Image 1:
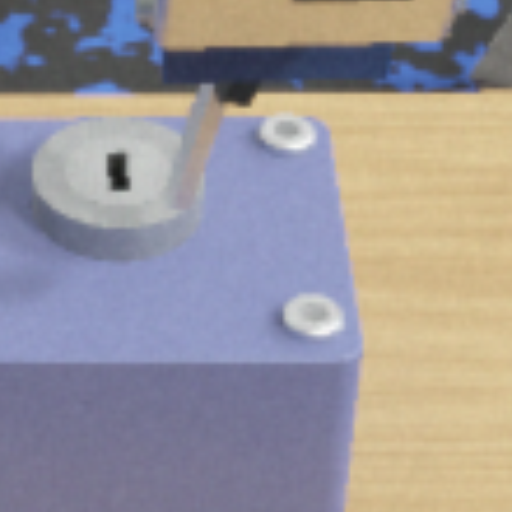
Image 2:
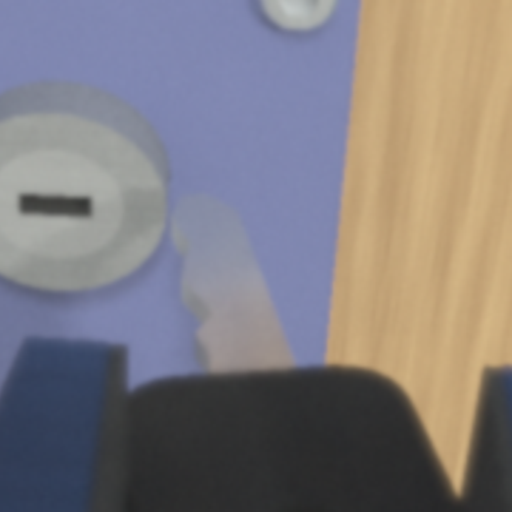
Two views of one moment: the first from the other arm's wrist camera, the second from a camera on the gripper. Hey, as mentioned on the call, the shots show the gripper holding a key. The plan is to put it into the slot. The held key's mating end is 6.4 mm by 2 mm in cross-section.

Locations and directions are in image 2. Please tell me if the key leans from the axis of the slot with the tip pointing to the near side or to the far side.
Far side
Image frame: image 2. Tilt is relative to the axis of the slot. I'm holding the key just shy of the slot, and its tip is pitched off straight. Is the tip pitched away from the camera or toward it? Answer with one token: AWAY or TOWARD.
AWAY
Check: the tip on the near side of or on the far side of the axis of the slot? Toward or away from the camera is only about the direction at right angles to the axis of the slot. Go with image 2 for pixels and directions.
Near side
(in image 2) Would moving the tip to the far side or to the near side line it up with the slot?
Far side
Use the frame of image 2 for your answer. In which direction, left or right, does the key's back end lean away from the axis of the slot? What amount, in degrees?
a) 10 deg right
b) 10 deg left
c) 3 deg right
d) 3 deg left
a
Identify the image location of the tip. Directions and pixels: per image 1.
[174, 202]
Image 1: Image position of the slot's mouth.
[118, 171]
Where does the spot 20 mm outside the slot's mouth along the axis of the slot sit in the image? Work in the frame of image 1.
[122, 36]
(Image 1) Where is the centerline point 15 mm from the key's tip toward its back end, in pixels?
[203, 118]
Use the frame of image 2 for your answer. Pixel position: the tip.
[193, 204]
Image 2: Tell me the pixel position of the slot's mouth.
[55, 205]
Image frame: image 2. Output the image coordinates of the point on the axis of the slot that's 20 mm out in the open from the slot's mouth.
[24, 360]
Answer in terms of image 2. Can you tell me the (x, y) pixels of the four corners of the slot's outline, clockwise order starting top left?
[18, 192], [92, 196], [93, 217], [19, 213]
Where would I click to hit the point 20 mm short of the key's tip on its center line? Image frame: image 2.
[235, 336]
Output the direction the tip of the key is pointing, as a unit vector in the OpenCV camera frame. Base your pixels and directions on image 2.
[-0.13, -0.36, 0.92]
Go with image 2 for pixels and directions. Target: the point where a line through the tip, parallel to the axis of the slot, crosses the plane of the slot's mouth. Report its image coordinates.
[196, 163]
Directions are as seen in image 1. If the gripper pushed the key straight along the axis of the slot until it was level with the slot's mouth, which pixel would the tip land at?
[172, 242]
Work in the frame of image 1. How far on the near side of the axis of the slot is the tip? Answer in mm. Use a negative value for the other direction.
12.2
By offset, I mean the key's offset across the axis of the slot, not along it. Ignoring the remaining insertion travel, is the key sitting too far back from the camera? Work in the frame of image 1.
No.
